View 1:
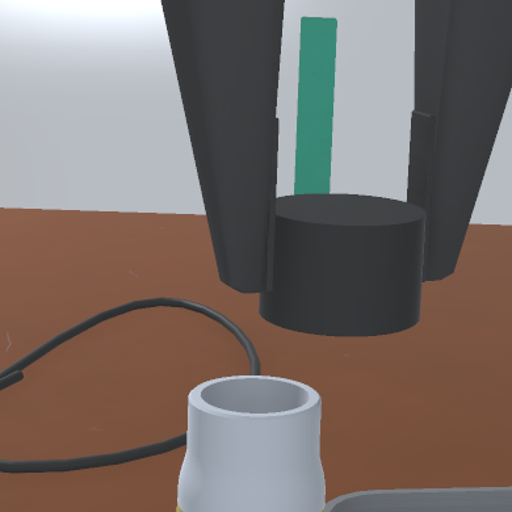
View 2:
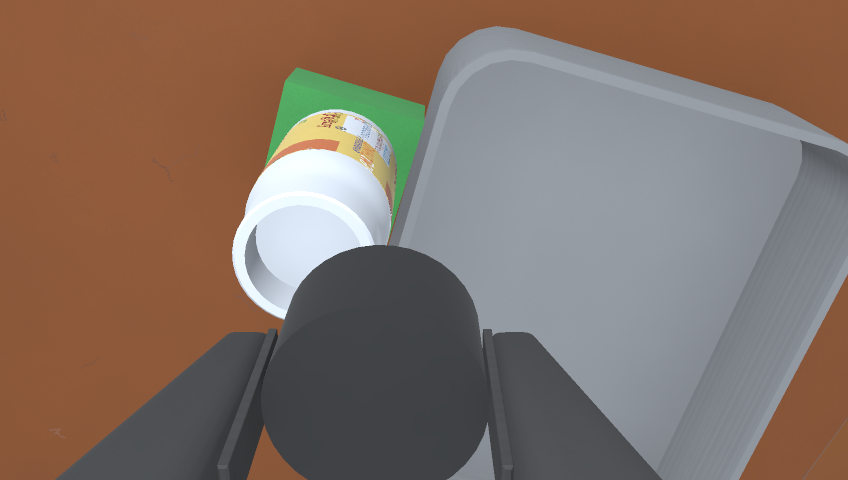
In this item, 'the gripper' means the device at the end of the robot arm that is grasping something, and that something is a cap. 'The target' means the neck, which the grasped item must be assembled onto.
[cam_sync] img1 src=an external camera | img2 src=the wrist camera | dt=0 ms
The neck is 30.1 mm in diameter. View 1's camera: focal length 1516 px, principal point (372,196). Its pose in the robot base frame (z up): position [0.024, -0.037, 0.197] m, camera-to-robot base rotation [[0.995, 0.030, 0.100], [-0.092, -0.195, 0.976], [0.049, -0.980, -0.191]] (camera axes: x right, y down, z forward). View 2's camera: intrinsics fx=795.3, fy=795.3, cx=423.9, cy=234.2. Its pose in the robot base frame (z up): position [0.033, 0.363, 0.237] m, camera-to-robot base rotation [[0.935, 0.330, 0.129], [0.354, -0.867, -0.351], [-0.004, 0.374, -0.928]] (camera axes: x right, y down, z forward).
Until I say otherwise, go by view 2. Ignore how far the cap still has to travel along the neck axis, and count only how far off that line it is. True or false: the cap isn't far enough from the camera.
False
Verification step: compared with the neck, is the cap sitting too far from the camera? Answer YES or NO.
YES
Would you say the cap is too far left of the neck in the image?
No
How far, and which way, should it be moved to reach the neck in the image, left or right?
18 mm left
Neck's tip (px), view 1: (255,395)
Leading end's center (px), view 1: (339,314)
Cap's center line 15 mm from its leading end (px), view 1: (342,249)
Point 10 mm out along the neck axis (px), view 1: (256,352)
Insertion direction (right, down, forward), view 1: [-0.05, 0.98, 0.19]
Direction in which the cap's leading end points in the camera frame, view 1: [-0.05, 0.98, 0.19]
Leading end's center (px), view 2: (382,333)
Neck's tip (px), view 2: (304,261)
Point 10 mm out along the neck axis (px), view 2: (296,281)
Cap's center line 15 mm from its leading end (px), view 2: (378,376)
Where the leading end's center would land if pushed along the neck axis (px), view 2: (387,288)
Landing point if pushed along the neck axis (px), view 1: (335,396)
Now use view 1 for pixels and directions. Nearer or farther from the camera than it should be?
farther
